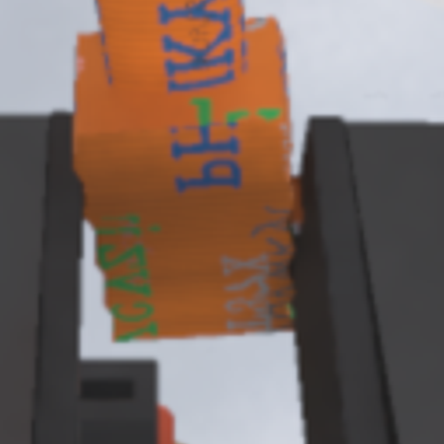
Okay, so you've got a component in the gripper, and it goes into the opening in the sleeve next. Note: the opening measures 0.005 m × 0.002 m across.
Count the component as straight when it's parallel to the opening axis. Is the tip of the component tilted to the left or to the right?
The tip is tilted to the right.
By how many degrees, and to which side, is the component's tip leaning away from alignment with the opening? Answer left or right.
6 degrees, right
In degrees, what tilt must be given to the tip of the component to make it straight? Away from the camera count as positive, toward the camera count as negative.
-7°
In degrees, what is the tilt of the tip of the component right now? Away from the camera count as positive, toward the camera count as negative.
+7°
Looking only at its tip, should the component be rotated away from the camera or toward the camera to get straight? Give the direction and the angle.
Toward the camera, 7°
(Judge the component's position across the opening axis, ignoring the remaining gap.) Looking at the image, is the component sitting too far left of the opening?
No
